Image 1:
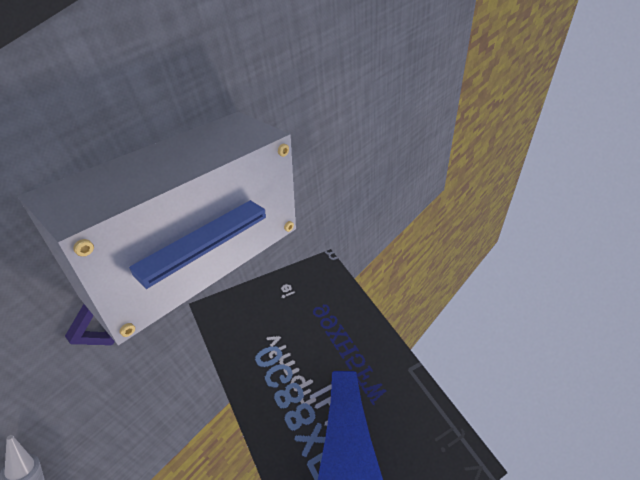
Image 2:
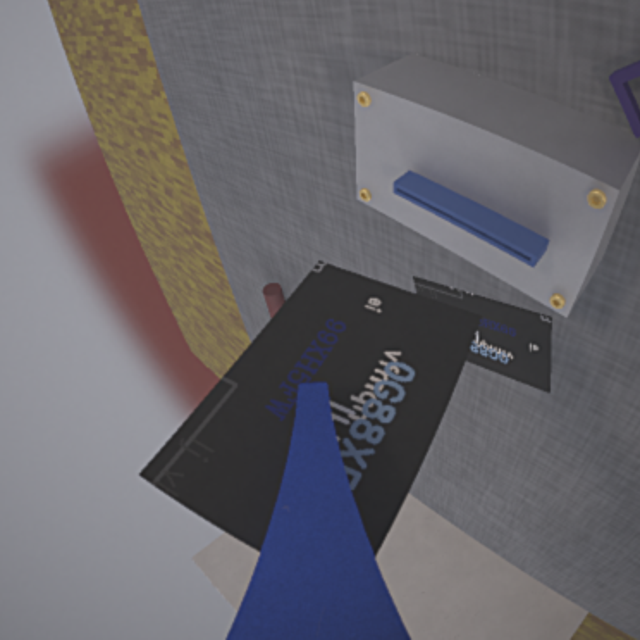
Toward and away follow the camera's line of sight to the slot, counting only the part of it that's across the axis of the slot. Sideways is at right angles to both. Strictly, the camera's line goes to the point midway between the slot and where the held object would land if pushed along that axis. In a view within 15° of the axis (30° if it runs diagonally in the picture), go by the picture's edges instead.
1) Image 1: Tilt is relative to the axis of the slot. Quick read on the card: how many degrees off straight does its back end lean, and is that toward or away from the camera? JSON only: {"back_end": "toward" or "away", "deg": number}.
{"back_end": "toward", "deg": 4}
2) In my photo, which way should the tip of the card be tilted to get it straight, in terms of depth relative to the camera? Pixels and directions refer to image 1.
Toward the camera
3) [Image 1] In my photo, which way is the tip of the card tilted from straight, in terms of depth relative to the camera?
Away from the camera
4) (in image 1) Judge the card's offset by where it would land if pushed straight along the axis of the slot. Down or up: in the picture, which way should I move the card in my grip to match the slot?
down
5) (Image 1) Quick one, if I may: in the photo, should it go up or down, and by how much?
Down, 3.3 mm
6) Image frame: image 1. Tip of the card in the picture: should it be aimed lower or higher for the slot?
lower
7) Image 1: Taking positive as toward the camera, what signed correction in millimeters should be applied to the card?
-4.4 mm
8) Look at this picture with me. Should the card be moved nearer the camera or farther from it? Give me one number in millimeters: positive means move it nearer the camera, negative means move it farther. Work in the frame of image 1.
-4.4 mm
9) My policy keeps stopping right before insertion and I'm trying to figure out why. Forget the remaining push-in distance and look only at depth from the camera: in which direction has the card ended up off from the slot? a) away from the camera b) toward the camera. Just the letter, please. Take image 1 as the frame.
b
